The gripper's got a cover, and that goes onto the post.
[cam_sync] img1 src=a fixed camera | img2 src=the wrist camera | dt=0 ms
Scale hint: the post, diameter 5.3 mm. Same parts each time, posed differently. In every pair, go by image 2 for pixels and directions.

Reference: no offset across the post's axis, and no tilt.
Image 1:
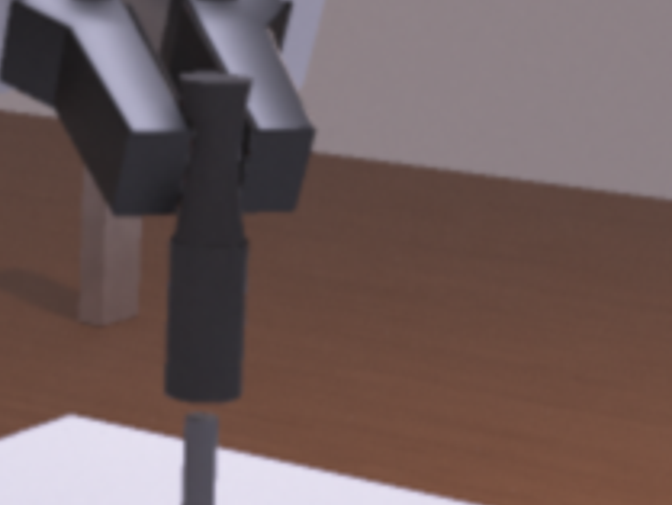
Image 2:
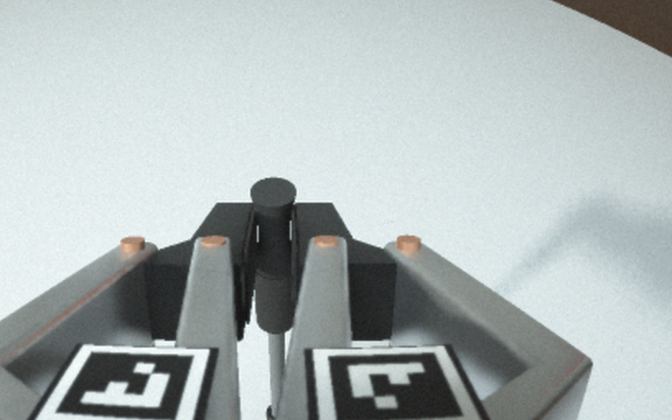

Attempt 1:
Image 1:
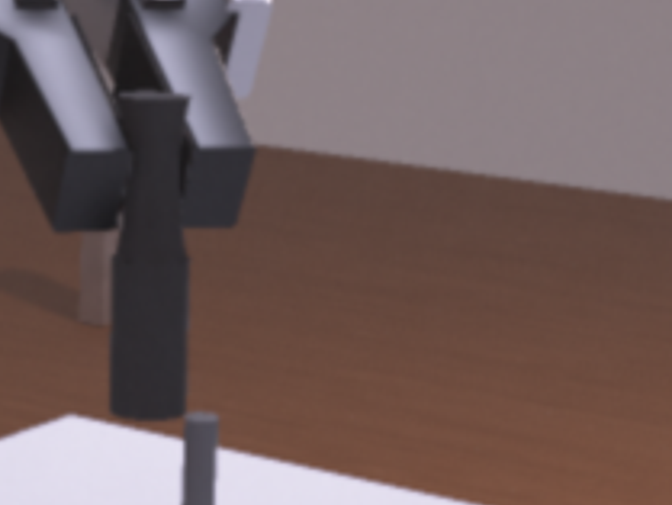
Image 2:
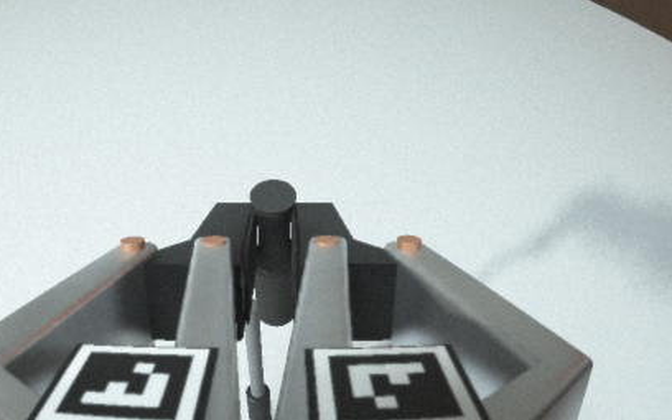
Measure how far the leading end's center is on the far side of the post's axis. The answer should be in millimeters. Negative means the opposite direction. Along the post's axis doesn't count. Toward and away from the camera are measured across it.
-3
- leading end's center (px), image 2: (276, 310)
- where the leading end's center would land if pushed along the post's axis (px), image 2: (276, 311)
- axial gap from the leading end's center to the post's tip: 0 mm

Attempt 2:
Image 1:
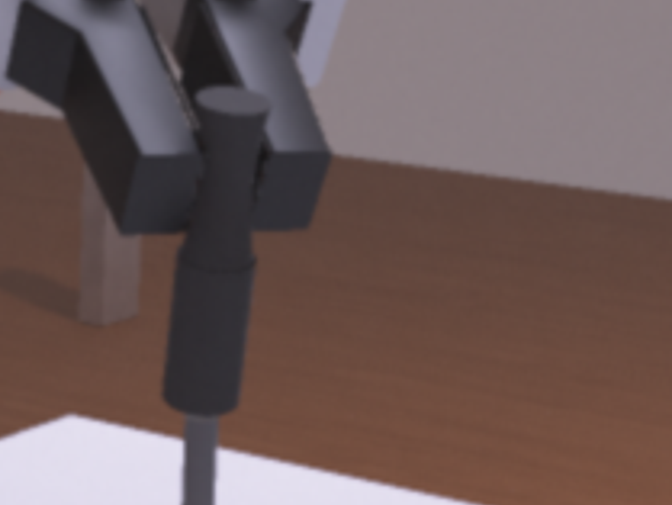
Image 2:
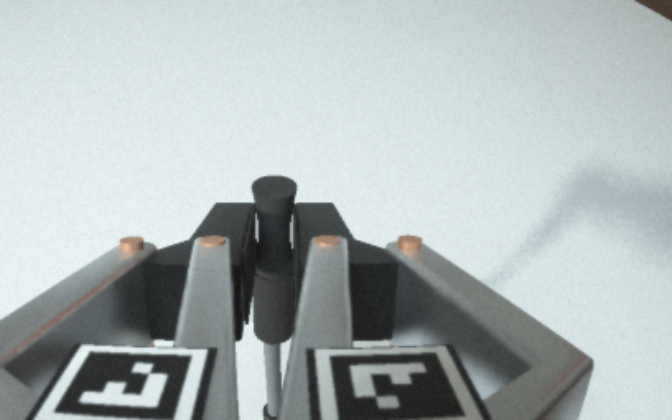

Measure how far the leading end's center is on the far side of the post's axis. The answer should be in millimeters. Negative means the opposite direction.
1
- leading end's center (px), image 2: (273, 329)
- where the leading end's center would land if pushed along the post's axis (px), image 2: (274, 335)
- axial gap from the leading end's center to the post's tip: 3 mm
